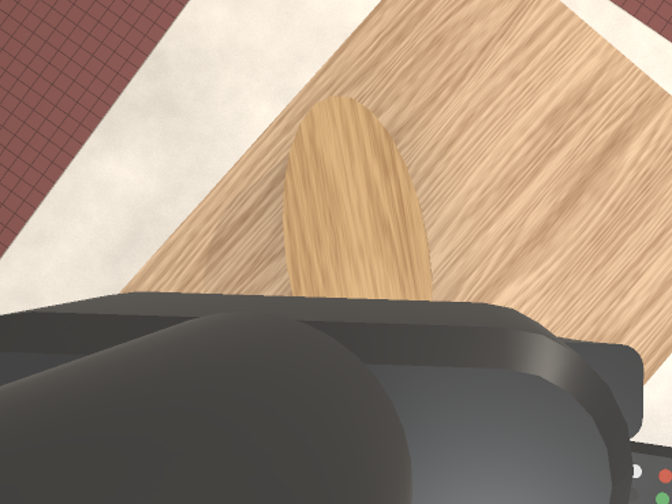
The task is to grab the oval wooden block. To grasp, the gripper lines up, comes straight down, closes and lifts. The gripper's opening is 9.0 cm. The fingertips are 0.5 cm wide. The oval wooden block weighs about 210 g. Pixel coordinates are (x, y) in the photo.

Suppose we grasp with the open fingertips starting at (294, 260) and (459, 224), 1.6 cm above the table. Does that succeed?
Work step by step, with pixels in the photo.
Way in: clear.
The fingers overlap it by 2.5 cm from their tips.
Width at the pads: 6.8 cm
Once gripped, the pads press on it head-on.
Weight: about 210 g
Center of mass: (362, 253), 0.5 cm horizontally from the middle of where it's gripped
The pads can hold that.
Answer: Yes
